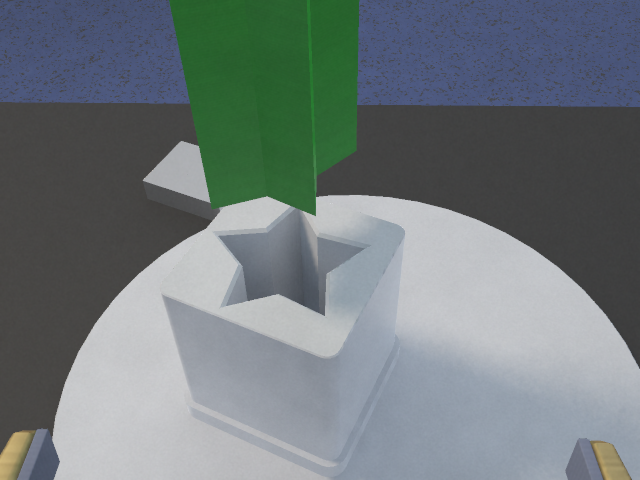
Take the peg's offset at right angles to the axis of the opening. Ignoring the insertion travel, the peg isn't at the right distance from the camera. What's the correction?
Bring it closer to the camera.

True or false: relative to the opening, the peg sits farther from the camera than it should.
True

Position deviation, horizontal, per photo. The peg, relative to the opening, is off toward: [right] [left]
Left

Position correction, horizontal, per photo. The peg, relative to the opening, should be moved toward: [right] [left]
Right

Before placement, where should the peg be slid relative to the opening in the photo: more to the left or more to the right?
It should be slid more to the right.

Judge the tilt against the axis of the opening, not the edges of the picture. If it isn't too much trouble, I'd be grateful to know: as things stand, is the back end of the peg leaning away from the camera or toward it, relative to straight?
Toward

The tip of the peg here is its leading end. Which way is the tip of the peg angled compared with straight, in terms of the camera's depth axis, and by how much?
Away from the camera, 3°
